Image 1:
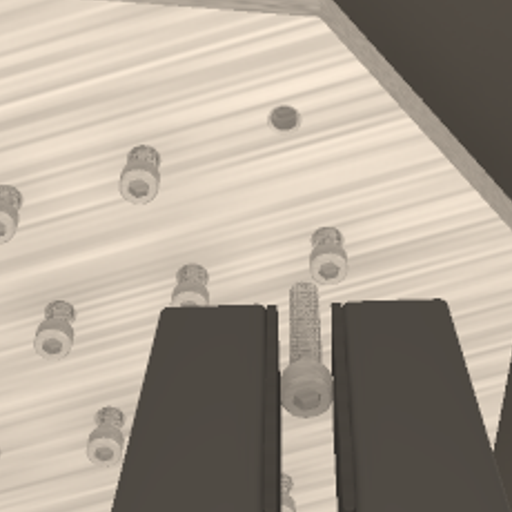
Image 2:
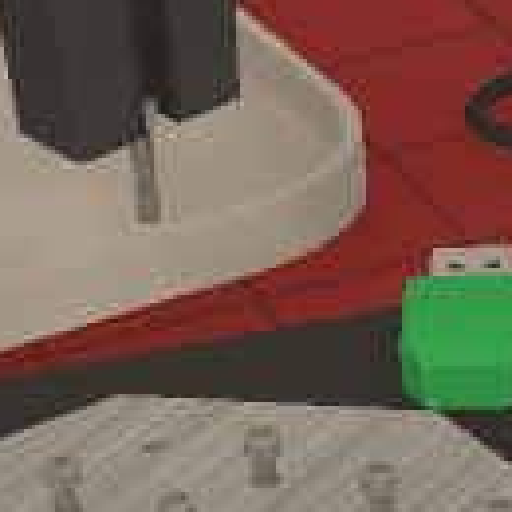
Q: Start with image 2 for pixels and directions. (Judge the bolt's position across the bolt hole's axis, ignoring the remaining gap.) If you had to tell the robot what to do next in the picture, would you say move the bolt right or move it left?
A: I'd say move it left.
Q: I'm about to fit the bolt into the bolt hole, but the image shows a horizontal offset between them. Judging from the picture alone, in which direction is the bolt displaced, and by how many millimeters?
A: Right, 2.8 mm.
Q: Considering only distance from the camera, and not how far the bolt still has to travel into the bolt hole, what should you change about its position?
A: Move it farther from the camera
